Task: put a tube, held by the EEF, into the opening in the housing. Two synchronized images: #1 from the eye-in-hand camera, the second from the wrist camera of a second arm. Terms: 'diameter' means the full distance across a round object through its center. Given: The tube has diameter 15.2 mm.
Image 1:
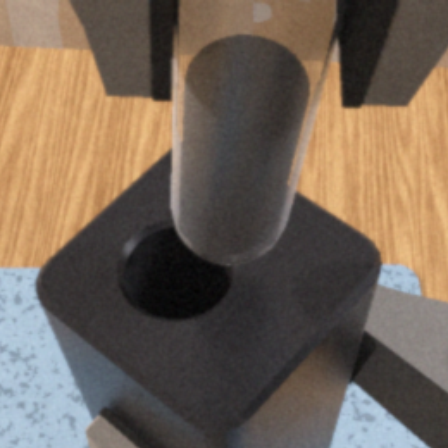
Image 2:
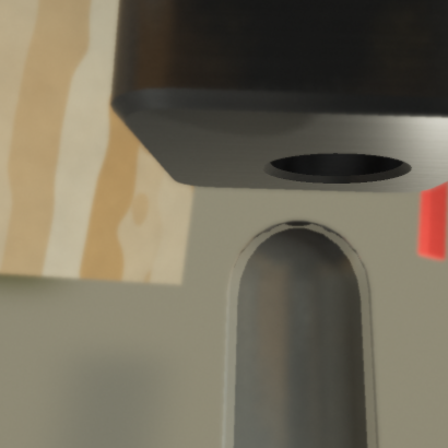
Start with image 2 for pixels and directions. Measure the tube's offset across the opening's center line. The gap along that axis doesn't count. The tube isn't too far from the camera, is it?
No, it isn't.

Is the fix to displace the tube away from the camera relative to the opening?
Yes

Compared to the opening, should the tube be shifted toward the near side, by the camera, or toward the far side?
Toward the far side, 5.8 mm.

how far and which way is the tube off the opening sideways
4.3 mm left

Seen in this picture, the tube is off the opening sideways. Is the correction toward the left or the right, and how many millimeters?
Toward the right, 4.3 mm

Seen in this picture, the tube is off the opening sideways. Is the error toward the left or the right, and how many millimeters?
Toward the left, 4.3 mm

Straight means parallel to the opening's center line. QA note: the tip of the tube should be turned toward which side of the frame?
Right

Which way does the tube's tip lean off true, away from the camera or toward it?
Away
